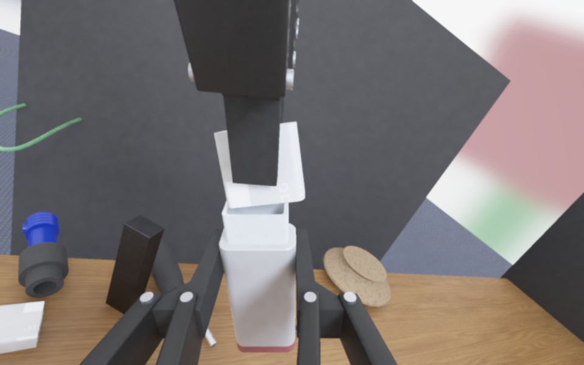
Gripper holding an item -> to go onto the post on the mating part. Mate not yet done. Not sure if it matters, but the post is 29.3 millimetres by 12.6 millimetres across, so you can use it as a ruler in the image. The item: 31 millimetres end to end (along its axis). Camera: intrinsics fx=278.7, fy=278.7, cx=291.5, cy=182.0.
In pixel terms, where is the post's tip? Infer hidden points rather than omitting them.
(256, 207)
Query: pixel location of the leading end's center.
(267, 199)
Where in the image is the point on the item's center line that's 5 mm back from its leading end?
(265, 188)
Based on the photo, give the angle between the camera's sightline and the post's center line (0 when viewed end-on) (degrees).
54°
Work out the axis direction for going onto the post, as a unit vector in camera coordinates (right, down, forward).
[0.00, 0.86, 0.52]
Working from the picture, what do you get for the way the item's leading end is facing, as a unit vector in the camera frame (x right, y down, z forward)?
[0.13, 0.96, 0.24]
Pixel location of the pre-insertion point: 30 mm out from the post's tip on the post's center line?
(251, 146)
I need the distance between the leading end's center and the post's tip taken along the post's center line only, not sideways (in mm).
6.9 mm
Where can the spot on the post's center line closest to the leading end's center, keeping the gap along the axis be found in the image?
(255, 194)
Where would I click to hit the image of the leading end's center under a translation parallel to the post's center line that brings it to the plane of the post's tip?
(268, 212)
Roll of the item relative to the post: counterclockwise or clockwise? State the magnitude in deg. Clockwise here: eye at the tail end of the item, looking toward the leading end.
Clockwise, 2°
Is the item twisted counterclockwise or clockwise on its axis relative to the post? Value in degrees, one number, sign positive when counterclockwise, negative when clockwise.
-2
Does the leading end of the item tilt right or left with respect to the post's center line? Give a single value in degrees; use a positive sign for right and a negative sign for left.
5
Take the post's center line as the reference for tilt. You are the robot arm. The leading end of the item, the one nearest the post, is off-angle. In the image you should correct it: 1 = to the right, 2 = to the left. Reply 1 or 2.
2
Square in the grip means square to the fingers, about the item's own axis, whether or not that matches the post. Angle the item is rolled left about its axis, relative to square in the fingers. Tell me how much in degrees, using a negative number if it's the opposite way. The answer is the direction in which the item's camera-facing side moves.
-3
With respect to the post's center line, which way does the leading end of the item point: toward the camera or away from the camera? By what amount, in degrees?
Toward, 18°
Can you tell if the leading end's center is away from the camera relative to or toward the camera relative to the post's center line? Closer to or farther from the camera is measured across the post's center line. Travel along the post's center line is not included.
Toward
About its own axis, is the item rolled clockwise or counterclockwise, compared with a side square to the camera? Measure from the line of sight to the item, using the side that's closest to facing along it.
Clockwise
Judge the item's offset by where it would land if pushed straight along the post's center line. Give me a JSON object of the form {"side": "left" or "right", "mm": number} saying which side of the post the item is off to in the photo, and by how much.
{"side": "right", "mm": 5.3}
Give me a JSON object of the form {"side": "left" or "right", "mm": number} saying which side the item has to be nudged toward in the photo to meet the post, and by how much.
{"side": "left", "mm": 5.3}
